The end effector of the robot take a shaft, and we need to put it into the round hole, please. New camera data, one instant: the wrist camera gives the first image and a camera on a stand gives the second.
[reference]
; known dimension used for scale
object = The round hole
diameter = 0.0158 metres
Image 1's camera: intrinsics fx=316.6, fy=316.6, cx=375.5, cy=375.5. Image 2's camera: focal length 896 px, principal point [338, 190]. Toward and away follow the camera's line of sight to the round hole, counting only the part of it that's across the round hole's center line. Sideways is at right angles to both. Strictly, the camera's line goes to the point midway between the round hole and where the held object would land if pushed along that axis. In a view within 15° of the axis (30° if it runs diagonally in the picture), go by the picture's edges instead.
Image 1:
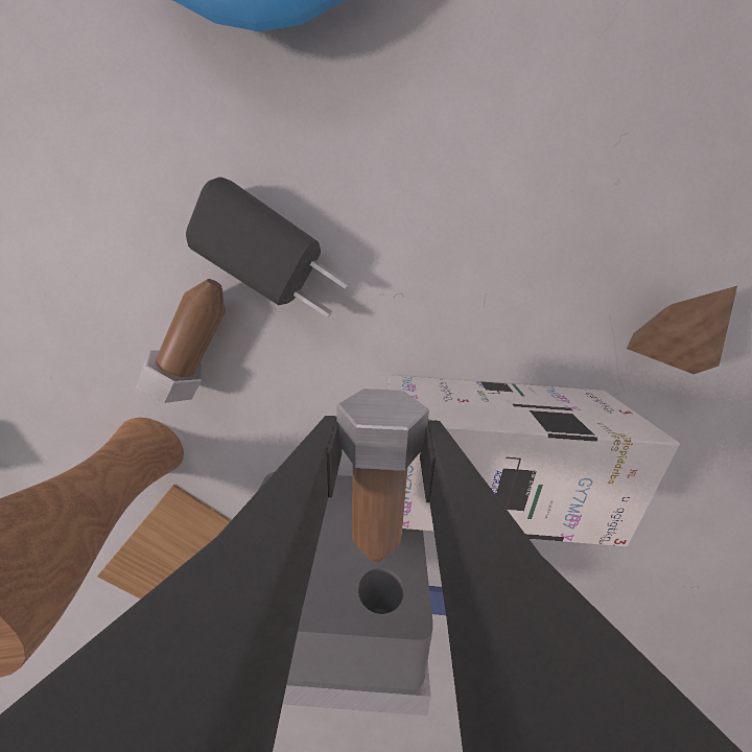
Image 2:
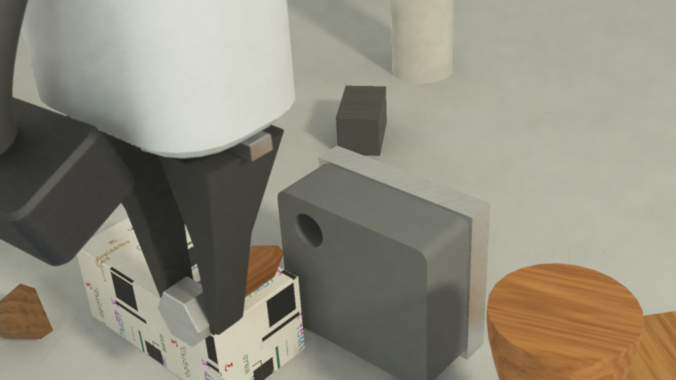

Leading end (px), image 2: [278, 251]
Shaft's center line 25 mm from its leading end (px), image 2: [232, 282]
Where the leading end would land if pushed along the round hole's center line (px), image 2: [312, 227]
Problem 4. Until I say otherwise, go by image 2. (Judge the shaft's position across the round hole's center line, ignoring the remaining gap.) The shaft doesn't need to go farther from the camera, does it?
Yes, it does.
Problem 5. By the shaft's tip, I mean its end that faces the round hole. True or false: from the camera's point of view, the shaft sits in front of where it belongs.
True
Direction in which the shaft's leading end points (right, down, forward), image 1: [-0.03, 0.92, 0.38]
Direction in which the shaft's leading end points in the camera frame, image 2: [0.65, -0.43, 0.62]
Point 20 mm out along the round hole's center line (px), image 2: [275, 253]
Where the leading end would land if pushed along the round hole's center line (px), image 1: [374, 596]
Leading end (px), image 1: [375, 553]
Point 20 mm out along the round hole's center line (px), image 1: [383, 548]
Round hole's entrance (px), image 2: [308, 230]
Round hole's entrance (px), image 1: [381, 589]
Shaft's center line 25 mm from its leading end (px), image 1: [378, 491]
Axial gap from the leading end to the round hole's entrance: 20.3 mm
